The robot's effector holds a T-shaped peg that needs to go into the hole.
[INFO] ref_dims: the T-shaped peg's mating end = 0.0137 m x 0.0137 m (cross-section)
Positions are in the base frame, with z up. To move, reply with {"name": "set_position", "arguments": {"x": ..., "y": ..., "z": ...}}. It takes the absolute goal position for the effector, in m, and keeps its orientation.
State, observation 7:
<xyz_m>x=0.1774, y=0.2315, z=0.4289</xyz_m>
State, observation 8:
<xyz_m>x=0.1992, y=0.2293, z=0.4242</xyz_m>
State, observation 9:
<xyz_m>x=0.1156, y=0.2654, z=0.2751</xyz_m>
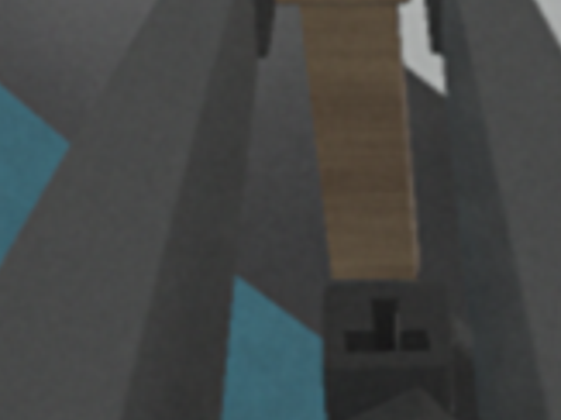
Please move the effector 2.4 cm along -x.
{"name": "set_position", "arguments": {"x": 0.0916, "y": 0.2654, "z": 0.2751}}
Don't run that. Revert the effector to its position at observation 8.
{"name": "set_position", "arguments": {"x": 0.1992, "y": 0.2293, "z": 0.4242}}
